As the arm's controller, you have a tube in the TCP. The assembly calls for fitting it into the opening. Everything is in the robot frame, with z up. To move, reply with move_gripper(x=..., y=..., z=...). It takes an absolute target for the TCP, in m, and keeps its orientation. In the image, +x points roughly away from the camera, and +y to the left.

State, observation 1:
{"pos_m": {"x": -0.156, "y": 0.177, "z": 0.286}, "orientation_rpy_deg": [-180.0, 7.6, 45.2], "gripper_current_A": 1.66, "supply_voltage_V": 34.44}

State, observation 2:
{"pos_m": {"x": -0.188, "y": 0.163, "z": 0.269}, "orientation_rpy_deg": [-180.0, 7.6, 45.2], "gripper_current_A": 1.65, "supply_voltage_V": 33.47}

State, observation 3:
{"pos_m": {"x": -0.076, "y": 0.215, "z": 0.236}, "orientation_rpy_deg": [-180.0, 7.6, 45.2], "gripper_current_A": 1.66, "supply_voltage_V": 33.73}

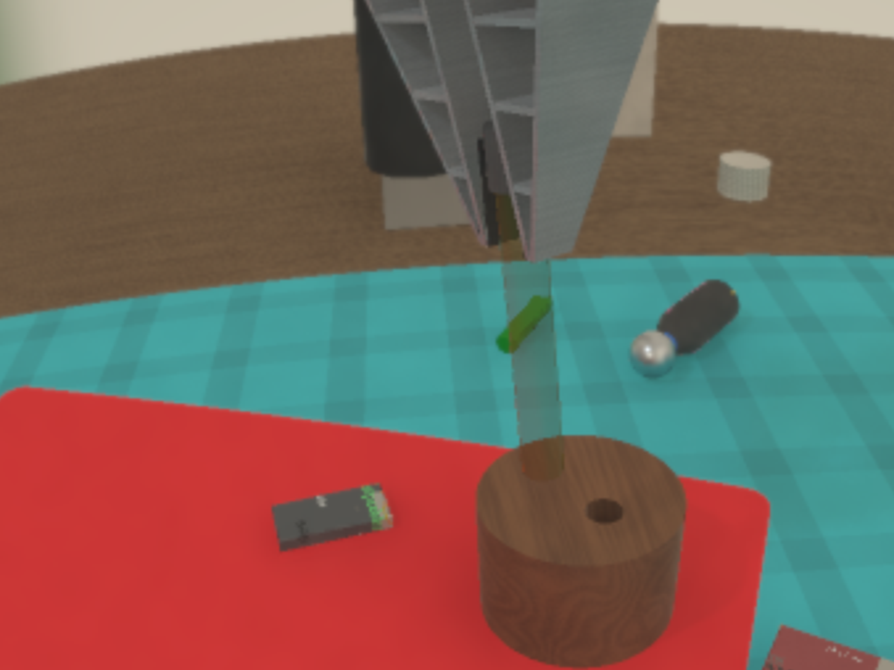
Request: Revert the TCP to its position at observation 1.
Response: move_gripper(x=-0.156, y=0.177, z=0.286)
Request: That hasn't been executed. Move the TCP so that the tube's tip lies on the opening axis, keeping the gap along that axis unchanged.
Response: move_gripper(x=-0.054, y=0.201, z=0.236)
